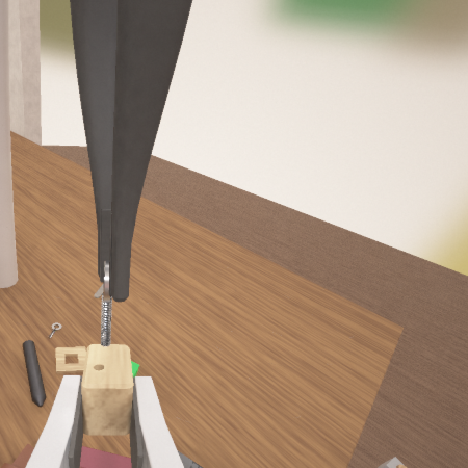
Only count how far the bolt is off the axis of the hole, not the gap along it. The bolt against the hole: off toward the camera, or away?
toward the camera

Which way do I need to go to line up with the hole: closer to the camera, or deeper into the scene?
Deeper into the scene.

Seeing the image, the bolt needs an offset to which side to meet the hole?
The left

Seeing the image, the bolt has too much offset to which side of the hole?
The right
